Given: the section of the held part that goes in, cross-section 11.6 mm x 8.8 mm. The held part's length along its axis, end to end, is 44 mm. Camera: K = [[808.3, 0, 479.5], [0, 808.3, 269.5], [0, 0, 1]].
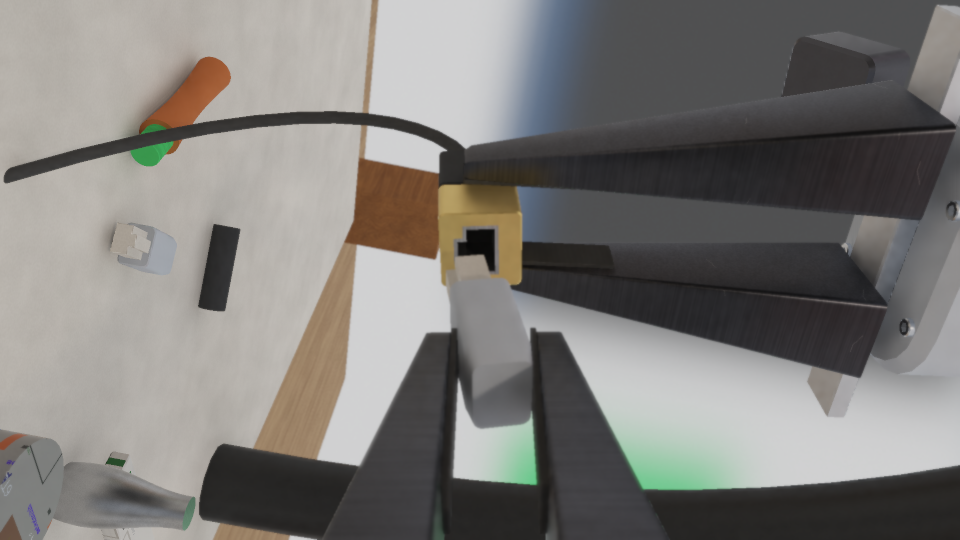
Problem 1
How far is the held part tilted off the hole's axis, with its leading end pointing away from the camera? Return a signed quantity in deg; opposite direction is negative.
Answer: 0

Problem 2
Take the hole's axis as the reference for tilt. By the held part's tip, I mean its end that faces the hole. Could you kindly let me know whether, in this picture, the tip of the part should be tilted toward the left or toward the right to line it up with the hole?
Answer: The tip should be tilted toward the right.

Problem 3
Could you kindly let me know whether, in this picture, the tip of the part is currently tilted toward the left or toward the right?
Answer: The tip is tilted toward the left.

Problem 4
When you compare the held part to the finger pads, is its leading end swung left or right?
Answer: Left

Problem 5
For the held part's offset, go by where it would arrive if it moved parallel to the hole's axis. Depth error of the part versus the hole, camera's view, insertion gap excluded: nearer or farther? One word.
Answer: farther

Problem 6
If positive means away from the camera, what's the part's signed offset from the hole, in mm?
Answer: +0.8 mm

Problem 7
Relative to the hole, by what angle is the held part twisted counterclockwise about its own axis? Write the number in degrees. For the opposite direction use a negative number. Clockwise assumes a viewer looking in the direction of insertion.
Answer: -1
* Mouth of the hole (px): (480, 250)
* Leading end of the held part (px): (469, 276)
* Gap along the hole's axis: 10.6 mm
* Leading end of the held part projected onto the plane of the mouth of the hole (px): (468, 254)
